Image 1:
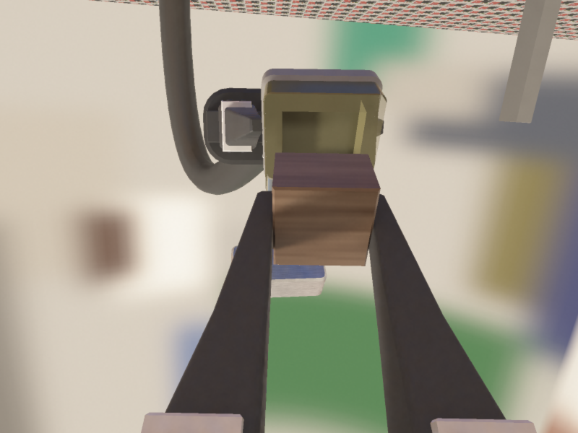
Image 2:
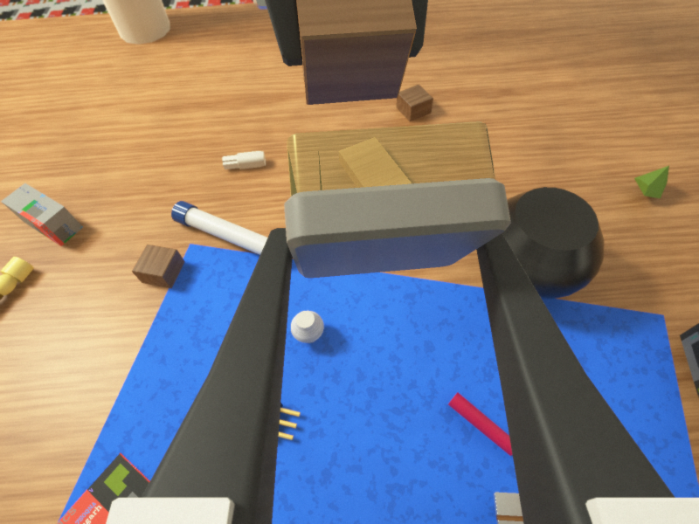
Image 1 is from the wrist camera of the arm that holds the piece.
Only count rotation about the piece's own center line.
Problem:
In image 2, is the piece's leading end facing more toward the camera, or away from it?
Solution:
toward

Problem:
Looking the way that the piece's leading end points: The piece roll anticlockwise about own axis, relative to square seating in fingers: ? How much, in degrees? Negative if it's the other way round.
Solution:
0

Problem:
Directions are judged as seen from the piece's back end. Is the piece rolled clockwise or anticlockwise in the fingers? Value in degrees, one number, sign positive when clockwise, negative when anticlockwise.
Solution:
0
